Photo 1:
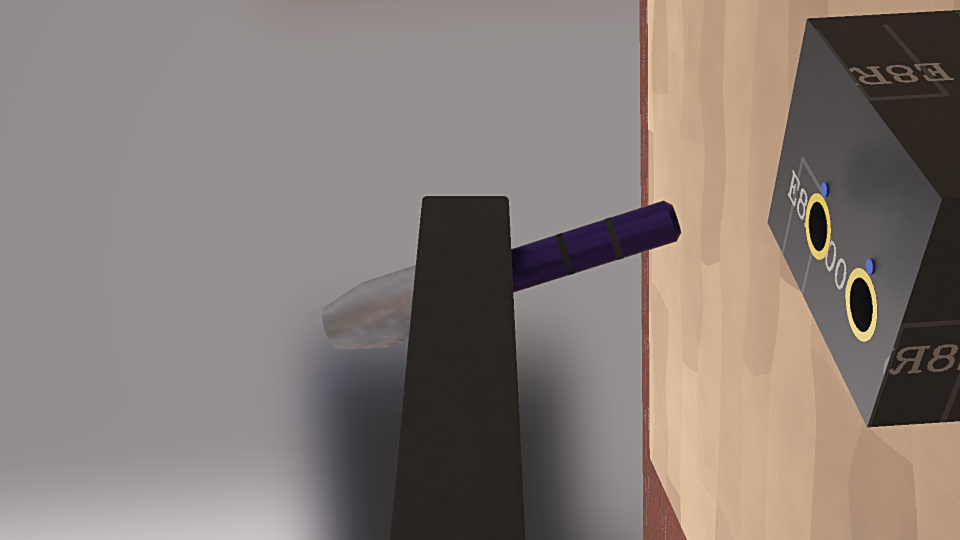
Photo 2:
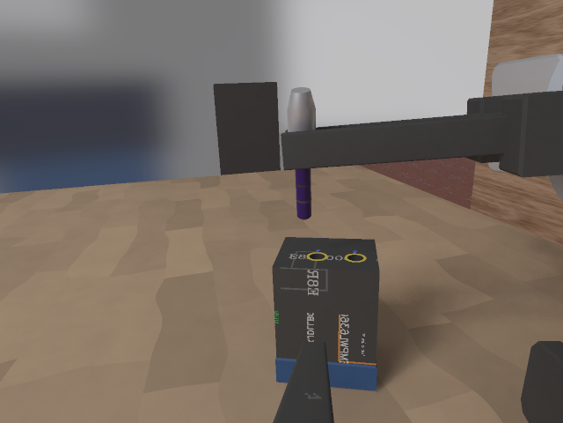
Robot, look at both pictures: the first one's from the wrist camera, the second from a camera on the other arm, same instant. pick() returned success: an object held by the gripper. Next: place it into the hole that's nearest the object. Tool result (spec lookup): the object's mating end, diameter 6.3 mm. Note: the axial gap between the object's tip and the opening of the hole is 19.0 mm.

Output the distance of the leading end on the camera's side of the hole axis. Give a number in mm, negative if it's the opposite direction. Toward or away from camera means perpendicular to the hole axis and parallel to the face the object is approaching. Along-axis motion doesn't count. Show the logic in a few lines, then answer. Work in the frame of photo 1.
Photo 1: leading end at [676, 218], hole at [818, 226]
Photo 2: leading end at [304, 216], hole at [317, 256]
Let g be the gap along the axis, d the offset away from photo 1's camera, and s the offset downward in photo 1
s ≈ -2.3 mm
In photo 1 it looks 19.5 mm out along the axis: 0.94 g + 0.35 d = 19.5
In photo 2 it looks -5.4 mm across the axis (right is positive): -0.84 d + 0.54 s = -5.4
Solving: g = 18.9 mm, d = 5.0 mm
So: -5.0
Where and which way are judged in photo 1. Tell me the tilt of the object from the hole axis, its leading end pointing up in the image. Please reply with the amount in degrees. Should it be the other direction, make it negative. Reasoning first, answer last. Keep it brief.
Leading end at [676, 218]
50 mm back along its center line: [360, 318]
If it were straight, that would be at [334, 239]
The difference has a component of 82.5 px down in the image
At about 6.69 px/mm, that's 82.5 / 6.69 = 12.3 mm
Its back end leans asin(12.3 / 50) = 14° that way, so its leading end points up in the image
So: 14
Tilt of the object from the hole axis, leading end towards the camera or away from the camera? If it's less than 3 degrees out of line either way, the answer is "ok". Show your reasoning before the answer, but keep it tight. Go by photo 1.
If it were straight, the object would be seen about 77° from end-on
It's seen about 86° from end-on
Its back end leans 86 - 77 = 9° away from the camera, so its leading end points towards the camera
So: towards
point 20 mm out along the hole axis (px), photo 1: [678, 235]
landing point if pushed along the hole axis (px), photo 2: [305, 257]
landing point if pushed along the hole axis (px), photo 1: [804, 211]
